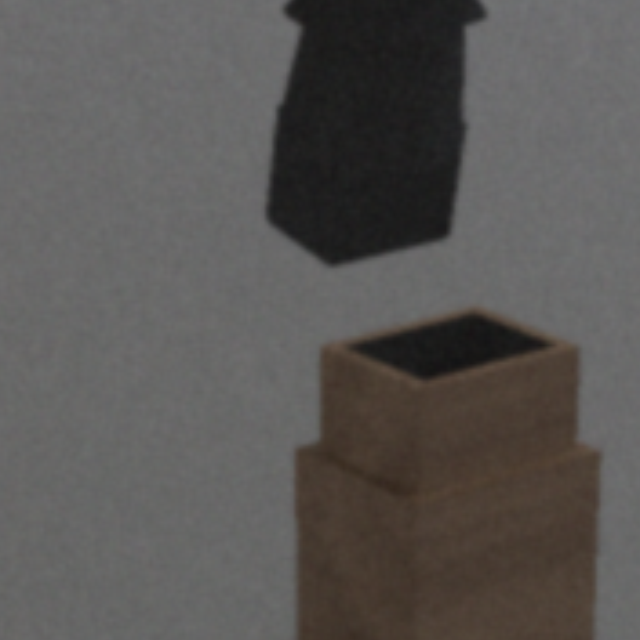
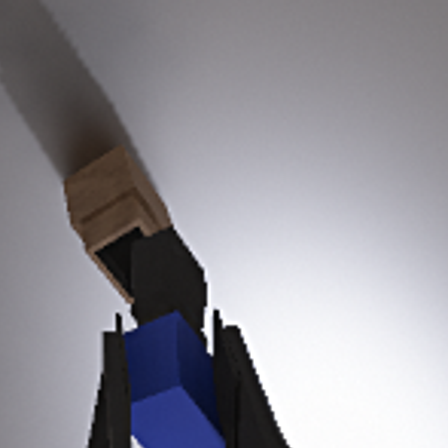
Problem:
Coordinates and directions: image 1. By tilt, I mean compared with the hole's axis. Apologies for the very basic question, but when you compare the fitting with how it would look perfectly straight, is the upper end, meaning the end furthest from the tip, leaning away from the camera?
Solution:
No

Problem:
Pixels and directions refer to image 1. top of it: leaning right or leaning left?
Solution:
right

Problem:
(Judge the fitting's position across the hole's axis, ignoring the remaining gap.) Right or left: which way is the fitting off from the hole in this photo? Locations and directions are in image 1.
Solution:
It's off to the left.

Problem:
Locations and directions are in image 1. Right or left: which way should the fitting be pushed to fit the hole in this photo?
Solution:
It should be pushed to the right.

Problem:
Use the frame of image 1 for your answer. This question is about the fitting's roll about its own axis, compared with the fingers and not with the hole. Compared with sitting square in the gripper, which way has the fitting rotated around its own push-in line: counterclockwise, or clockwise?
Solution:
It has rotated counterclockwise, by 31 degrees.

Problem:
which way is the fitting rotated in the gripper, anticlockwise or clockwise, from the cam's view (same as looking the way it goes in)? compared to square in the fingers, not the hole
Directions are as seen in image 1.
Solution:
anticlockwise

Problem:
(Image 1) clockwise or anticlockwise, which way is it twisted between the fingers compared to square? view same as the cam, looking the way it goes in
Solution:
anticlockwise

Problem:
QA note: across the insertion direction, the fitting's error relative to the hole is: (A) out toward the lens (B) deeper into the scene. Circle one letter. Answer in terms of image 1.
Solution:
B
